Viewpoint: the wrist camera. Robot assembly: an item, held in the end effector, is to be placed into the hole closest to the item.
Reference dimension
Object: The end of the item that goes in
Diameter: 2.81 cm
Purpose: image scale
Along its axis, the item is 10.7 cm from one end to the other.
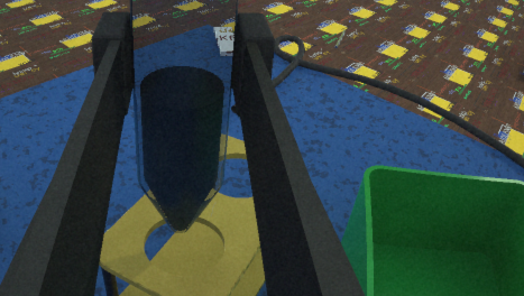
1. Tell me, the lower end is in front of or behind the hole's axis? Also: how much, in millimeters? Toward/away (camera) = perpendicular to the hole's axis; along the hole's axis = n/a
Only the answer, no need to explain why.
Behind, 1.3 mm

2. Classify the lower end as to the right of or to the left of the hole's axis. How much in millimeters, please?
Left, 1.8 mm

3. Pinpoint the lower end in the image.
(179,226)

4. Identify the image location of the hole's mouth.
(184,243)

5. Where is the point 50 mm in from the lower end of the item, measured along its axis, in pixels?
(181,112)

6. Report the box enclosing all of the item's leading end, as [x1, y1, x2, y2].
[170, 219, 189, 233]

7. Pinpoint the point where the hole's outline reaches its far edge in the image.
(184,215)

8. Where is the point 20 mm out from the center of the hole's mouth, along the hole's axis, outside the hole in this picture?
(185,206)

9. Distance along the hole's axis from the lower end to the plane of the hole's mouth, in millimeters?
8.5 mm

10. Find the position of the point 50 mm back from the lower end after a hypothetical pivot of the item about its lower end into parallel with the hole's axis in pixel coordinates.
(181,111)

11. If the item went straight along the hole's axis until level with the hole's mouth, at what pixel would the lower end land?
(179,241)
